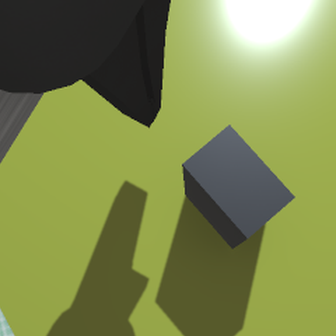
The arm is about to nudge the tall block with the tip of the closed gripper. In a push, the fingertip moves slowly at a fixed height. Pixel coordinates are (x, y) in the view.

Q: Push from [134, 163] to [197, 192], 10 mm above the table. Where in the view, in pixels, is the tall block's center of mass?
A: [231, 196]

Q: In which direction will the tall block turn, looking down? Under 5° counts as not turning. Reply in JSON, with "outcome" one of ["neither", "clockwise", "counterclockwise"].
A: {"outcome": "neither"}
